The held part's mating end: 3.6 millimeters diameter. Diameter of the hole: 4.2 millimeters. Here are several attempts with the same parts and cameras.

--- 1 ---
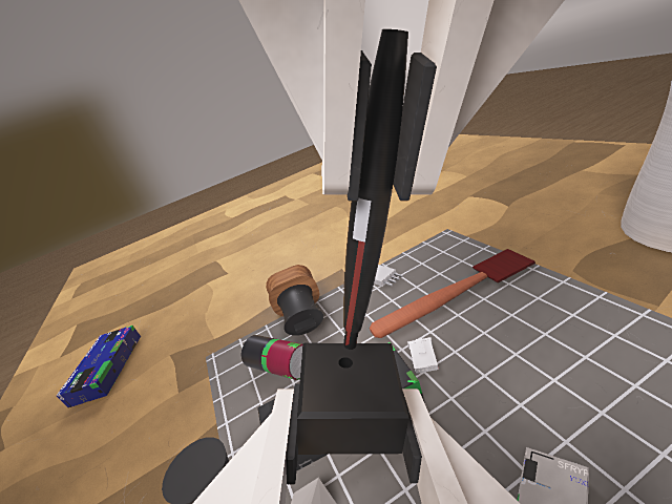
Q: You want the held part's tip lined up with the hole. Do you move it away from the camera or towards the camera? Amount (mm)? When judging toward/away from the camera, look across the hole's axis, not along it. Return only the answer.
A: away, 1 mm
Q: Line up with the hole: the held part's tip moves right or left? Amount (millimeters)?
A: left, 1 mm
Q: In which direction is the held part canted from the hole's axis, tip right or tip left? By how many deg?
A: left, 3°

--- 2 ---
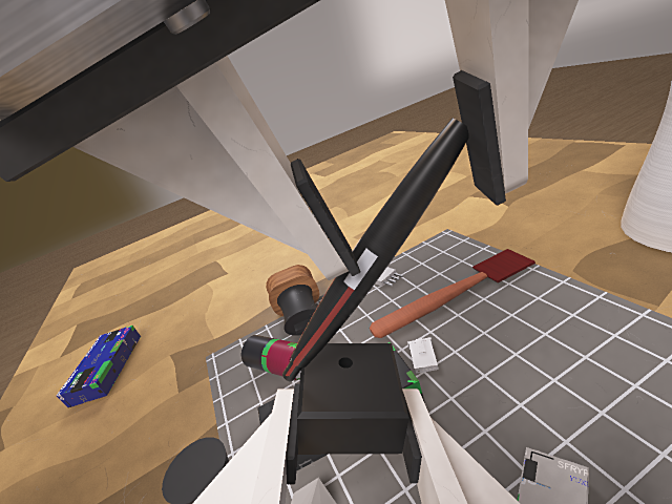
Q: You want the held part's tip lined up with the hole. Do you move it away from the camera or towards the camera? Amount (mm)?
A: away, 6 mm
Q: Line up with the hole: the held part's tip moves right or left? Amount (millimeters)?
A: right, 16 mm
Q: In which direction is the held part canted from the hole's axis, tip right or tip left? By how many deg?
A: left, 29°

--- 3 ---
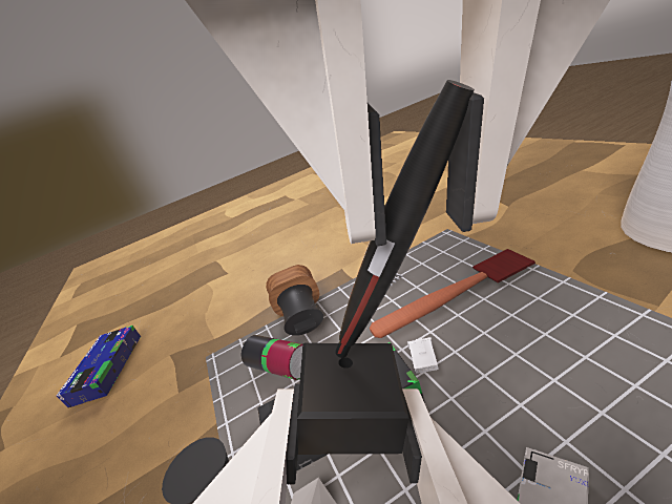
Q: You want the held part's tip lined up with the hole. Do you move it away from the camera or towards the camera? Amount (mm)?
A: towards, 2 mm
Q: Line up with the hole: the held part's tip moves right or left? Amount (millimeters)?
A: right, 1 mm
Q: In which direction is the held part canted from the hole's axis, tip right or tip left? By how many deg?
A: left, 14°

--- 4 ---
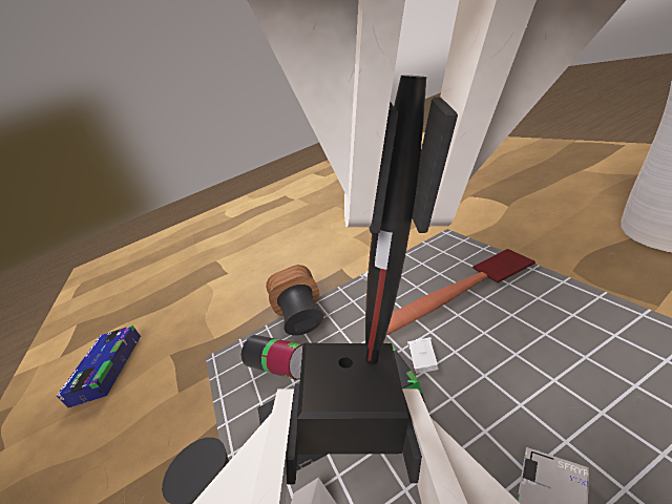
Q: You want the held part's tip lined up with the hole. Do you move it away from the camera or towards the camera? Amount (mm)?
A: towards, 2 mm
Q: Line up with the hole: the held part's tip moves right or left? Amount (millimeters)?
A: left, 8 mm
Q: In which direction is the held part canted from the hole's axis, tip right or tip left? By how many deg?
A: left, 2°

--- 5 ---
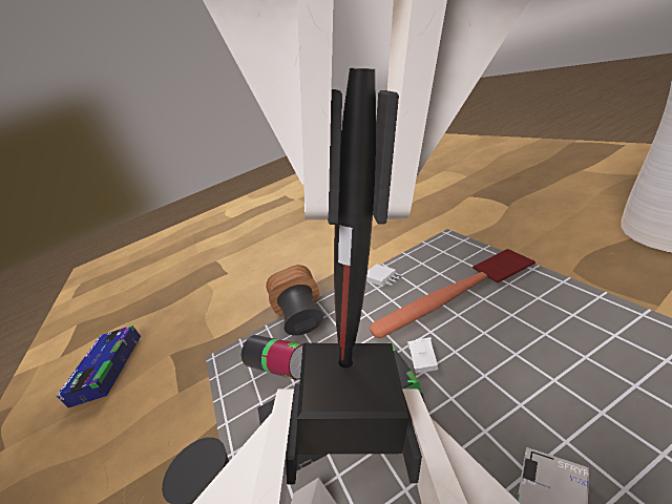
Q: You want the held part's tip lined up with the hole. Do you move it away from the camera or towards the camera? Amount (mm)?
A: 0 mm
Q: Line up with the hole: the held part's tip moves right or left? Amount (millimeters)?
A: 0 mm
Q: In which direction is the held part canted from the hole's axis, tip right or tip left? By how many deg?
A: 0°

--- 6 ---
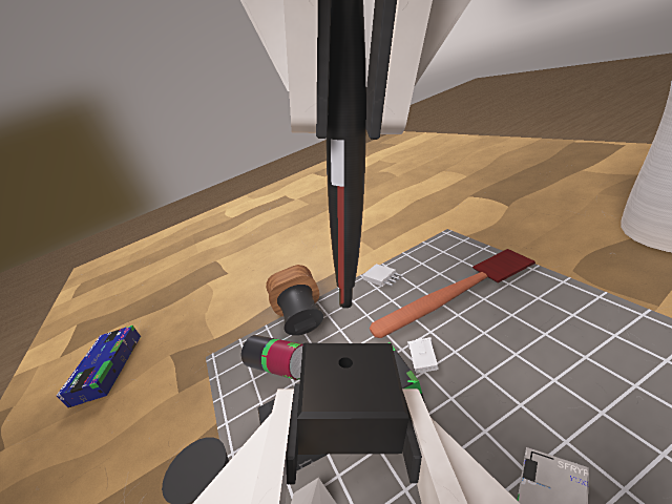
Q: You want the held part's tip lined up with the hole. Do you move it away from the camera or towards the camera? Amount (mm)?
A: towards, 3 mm
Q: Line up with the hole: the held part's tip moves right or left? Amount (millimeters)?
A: right, 1 mm
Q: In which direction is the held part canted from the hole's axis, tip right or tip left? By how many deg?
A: right, 3°

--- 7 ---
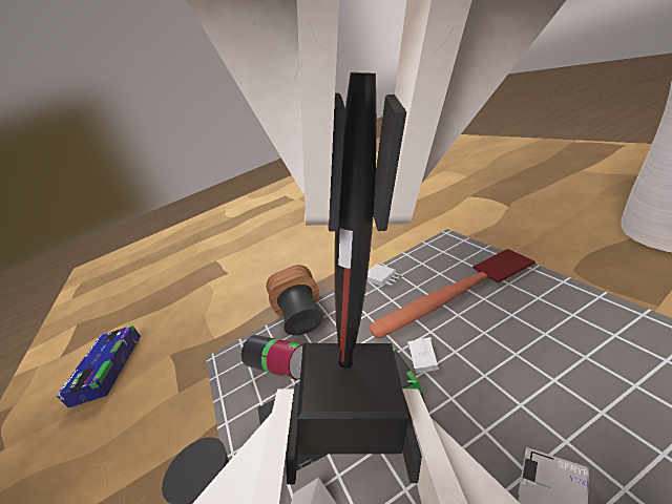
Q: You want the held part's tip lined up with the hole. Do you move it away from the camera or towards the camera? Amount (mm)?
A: 0 mm
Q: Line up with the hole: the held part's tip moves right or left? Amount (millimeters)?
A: 0 mm
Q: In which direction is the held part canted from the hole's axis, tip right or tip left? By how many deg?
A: 0°

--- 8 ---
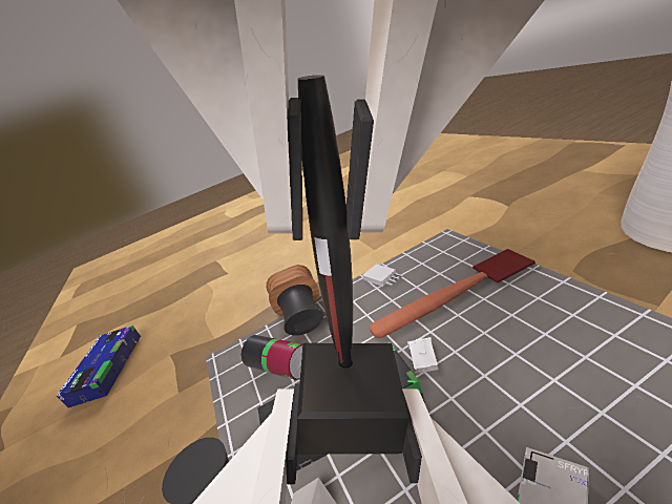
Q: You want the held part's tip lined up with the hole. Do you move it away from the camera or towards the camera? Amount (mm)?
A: 0 mm
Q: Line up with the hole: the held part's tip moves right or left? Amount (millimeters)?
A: 0 mm
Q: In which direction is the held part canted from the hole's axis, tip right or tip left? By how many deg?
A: right, 7°
